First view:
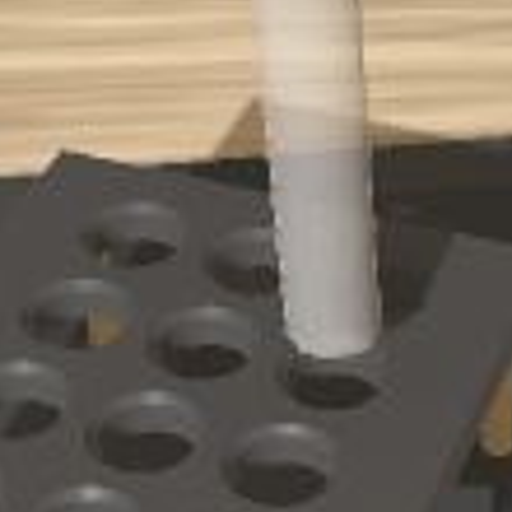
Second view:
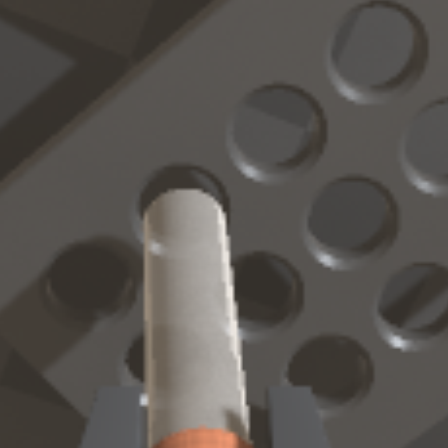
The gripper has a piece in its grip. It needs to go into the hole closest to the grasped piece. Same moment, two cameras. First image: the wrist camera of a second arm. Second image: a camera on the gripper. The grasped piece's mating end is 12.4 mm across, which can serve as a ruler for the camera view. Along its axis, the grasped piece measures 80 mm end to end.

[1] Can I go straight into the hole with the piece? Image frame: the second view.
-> No. Swing the piece's rear end 3° right and 6° to the near side, pivoting on its tip. Shift the piece 0.8 mm to the far side. Then push it straight in.
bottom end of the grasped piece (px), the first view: x=333, y=334
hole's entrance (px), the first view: x=333, y=371
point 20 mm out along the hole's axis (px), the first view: x=326, y=252
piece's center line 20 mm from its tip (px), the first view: x=322, y=198
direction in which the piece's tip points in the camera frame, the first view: [0.01, 0.75, 0.66]
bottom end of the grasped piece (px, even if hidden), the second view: x=184, y=222
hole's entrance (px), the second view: x=180, y=212
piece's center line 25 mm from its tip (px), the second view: x=189, y=306
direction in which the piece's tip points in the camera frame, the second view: [-0.04, -0.60, 0.80]
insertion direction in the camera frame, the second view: [-0.08, -0.50, 0.86]
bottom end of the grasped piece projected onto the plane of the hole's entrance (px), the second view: x=180, y=206
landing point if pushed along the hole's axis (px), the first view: x=336, y=375
